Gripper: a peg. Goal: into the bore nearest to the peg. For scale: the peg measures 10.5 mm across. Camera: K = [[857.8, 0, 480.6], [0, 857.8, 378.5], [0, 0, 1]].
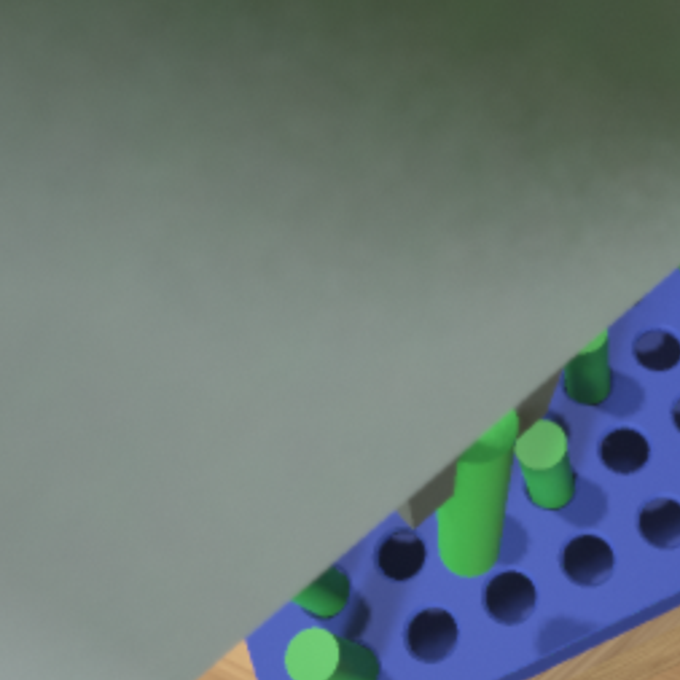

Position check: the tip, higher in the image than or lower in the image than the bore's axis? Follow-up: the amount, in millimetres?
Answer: 0.2 mm higher

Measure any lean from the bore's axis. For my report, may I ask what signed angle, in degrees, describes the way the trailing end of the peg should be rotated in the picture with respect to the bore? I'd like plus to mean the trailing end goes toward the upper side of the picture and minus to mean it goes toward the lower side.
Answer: -5°

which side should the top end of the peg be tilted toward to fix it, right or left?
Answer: left

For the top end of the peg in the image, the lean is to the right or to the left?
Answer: right

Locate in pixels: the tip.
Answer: (469, 547)

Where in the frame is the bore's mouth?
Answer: (510, 594)

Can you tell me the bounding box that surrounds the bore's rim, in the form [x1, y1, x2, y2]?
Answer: [484, 569, 535, 621]

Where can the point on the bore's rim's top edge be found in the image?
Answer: (509, 569)

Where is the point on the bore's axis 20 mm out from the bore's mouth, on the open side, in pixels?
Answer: (497, 576)

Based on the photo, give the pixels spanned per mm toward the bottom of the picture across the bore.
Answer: 4.7

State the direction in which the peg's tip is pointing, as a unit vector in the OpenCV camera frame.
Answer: [-0.03, 0.49, 0.87]

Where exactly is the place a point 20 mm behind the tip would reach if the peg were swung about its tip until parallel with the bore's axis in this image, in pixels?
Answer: (447, 516)

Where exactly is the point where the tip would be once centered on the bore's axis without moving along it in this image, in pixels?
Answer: (477, 548)

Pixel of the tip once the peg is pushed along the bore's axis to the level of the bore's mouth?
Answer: (503, 594)
